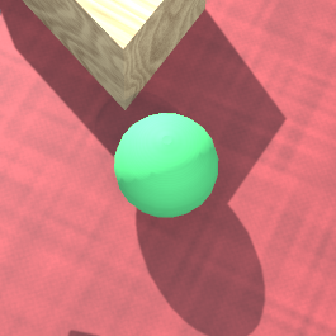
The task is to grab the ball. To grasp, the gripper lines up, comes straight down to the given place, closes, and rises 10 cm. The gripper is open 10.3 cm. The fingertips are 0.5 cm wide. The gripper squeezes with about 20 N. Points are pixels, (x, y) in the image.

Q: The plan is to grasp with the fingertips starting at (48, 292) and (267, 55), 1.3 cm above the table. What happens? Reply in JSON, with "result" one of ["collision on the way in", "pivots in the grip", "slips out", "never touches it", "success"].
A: {"result": "success"}
